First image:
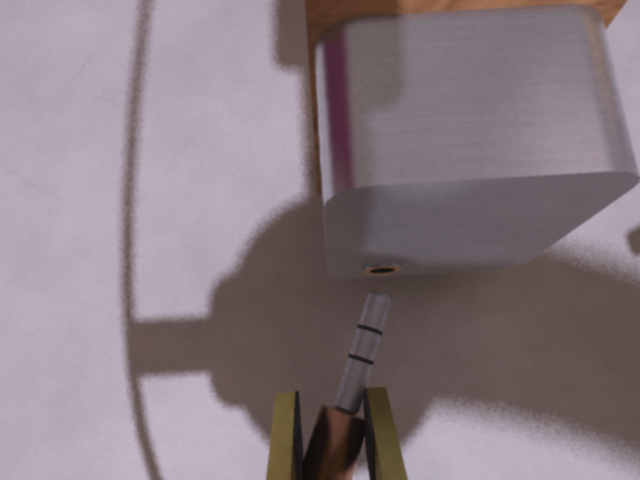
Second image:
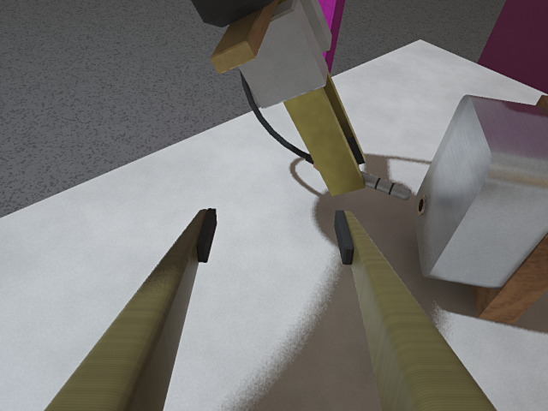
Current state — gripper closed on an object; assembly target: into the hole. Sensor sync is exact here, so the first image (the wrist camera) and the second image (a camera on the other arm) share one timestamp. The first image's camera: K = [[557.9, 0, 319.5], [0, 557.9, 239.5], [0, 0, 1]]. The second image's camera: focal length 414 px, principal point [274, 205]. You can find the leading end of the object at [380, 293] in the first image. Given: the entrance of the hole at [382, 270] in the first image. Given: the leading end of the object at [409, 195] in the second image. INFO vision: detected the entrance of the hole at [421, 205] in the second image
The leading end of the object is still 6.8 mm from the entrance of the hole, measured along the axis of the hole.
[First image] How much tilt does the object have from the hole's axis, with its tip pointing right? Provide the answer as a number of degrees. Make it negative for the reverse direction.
+22
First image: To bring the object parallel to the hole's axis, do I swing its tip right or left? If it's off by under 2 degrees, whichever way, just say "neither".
left
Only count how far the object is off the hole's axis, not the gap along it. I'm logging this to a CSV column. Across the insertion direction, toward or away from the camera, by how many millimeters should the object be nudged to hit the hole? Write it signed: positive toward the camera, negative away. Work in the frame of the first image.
-4.0
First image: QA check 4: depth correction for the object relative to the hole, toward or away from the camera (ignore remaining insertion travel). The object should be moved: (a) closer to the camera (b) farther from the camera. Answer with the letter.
b
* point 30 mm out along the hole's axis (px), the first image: [392, 389]
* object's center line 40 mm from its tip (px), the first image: [332, 454]
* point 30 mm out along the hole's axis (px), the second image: [362, 195]
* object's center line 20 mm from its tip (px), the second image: [372, 181]
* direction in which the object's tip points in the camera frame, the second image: [0.87, 0.37, -0.33]
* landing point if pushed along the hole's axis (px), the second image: [423, 198]
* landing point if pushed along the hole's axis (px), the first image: [378, 267]
